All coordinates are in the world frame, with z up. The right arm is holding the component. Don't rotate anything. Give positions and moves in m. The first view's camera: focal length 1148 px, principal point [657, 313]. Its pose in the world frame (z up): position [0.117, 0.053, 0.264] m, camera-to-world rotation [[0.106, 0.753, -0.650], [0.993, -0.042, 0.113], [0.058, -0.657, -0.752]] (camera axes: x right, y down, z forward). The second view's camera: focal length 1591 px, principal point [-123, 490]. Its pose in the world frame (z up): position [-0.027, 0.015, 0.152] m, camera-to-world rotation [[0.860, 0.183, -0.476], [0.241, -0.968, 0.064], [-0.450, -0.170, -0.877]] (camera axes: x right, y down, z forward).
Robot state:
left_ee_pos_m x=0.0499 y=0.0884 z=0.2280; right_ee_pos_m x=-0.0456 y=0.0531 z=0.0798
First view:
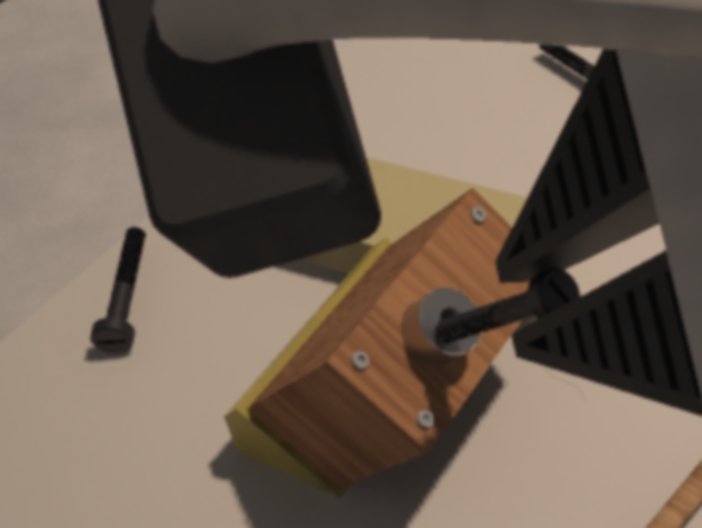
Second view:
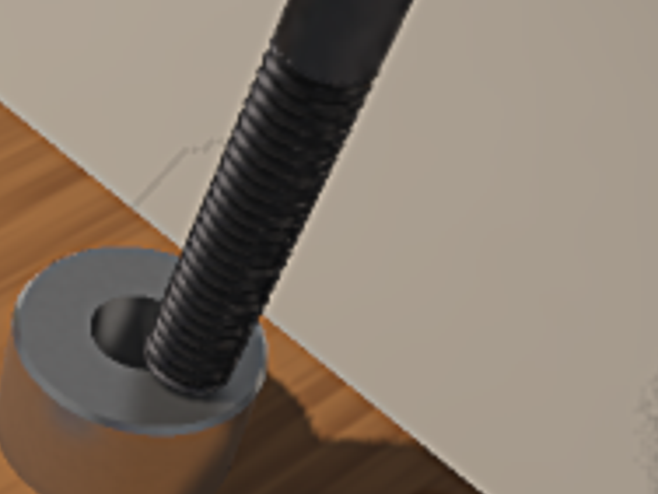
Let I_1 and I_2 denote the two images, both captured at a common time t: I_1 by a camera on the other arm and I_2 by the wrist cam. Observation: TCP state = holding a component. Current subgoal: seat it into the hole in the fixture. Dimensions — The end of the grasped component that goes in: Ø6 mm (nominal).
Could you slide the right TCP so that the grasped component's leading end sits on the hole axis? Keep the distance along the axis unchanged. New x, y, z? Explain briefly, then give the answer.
Now at x=-0.0456 y=0.0531 z=0.0798
Move by x=-0.0033 y=0.0018 z=0.0001
x: -0.0456 - 0.0033 = -0.0489
y: 0.0531 + 0.0018 = 0.0549
z: 0.0798 + 0.0001 = 0.0799
Final answer: x=-0.0489 y=0.0549 z=0.0799
